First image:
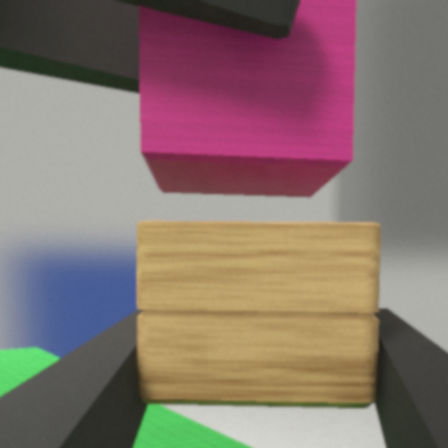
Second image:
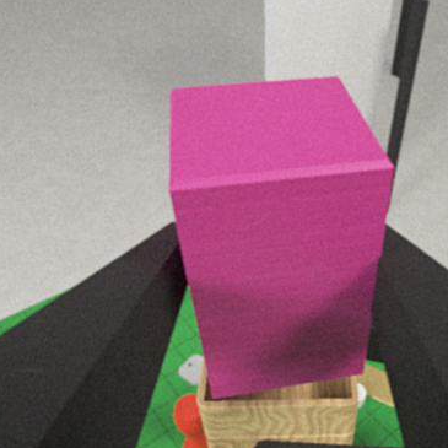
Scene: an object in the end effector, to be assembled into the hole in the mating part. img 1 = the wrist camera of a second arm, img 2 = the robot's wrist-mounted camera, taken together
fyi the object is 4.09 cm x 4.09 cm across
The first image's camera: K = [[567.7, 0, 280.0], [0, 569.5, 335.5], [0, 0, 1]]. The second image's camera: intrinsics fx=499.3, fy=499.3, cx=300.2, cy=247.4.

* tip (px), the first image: (242, 181)
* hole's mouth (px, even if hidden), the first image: (264, 233)
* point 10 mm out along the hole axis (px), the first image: (265, 189)
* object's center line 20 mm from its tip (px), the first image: (243, 91)
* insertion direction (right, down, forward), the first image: [-0.01, 1.00, 0.08]
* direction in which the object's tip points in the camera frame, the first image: [-0.01, 1.00, 0.08]
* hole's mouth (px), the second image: (279, 340)
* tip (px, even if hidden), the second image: (278, 330)
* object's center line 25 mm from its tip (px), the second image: (275, 270)
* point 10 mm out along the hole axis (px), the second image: (278, 319)
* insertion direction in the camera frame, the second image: [0.00, 0.75, 0.66]
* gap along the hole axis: 11.5 mm
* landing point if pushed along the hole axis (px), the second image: (279, 353)
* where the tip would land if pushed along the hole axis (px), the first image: (242, 233)
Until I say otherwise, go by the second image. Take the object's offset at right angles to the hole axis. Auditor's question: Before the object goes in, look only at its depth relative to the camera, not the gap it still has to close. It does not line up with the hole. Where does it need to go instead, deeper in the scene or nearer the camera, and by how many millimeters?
Deeper in the scene, 5.2 mm
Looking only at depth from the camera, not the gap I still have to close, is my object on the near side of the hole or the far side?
It's on the near side.
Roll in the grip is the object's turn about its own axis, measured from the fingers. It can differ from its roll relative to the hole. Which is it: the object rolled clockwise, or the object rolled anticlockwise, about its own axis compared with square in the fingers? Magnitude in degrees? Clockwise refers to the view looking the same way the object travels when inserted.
9 degrees anticlockwise
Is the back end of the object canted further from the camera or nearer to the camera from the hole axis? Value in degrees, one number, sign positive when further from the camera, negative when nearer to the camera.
0
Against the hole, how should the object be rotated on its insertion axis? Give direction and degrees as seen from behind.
Clockwise 9°
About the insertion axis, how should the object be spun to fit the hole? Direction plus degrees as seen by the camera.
CW 9°
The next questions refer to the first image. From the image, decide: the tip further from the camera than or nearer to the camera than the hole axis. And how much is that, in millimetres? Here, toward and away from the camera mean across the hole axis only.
0.4 mm further
